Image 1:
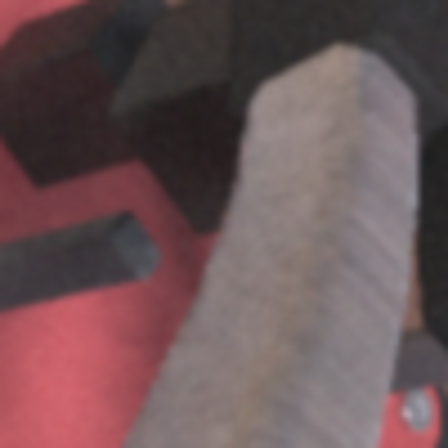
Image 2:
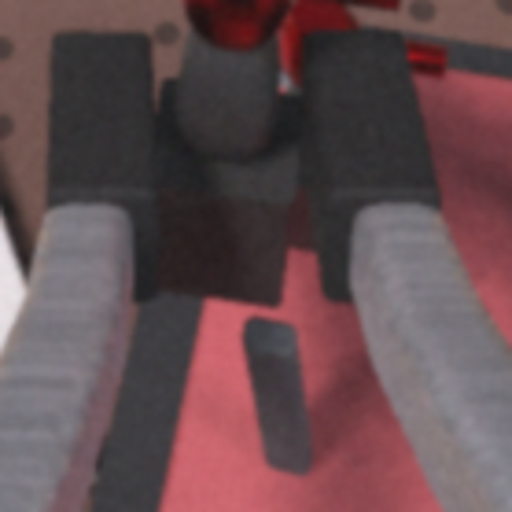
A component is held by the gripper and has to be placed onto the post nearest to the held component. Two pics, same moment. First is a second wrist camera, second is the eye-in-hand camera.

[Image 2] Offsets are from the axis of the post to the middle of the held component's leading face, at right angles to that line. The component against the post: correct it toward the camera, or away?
toward the camera
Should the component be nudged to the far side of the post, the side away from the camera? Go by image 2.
No
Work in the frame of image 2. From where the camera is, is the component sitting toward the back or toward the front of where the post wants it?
back
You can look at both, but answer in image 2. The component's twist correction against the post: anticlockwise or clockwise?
The twist correction is clockwise.
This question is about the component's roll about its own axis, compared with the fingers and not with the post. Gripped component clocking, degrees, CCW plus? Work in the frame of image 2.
-9°
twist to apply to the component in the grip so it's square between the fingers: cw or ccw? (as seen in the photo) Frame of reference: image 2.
ccw
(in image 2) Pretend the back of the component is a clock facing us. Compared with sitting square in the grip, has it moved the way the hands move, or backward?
It has moved the way the hands move, 9°.
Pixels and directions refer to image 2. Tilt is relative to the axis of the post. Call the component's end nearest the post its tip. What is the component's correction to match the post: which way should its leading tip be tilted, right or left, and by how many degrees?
Right, 7 degrees
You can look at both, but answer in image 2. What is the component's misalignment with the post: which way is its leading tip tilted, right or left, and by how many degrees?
Left, 7 degrees
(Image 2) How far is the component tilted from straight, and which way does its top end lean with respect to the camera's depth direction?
6 degrees, top end away from the camera
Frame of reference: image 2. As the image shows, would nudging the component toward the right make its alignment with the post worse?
No
